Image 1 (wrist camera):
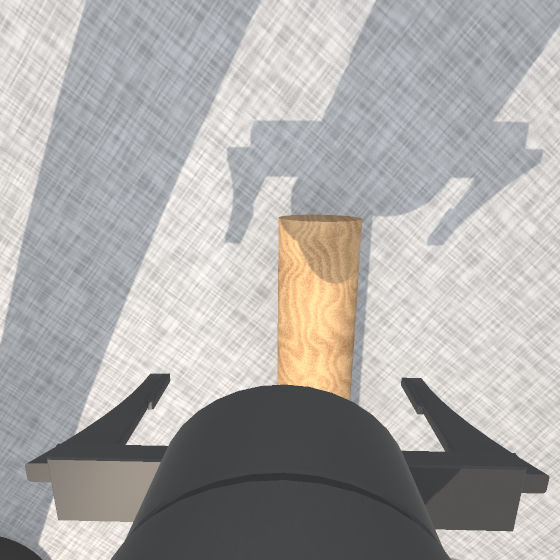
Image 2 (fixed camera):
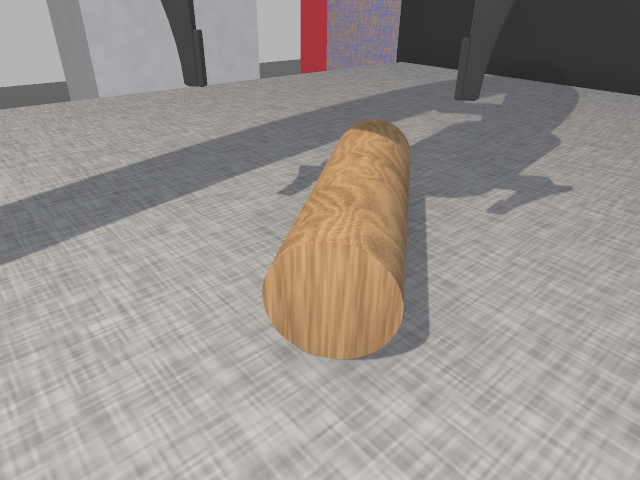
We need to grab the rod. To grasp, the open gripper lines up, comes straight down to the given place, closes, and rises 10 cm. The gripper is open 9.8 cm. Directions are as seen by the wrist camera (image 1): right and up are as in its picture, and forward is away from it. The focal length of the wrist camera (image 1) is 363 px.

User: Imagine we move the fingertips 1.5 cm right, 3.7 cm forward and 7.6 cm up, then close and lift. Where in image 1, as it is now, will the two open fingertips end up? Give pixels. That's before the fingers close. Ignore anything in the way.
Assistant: [219, 215] and [406, 217]

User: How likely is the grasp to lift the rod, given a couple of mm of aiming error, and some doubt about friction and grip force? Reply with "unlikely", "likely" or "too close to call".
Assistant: too close to call

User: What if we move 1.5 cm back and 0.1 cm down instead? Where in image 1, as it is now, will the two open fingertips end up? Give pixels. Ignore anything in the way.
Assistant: [158, 390] and [414, 395]

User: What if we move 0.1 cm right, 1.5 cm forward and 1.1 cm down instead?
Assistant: [181, 392] and [391, 396]

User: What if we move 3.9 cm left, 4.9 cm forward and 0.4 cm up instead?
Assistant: [126, 347] and [301, 350]

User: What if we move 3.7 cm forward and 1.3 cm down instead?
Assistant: [191, 383] and [377, 387]
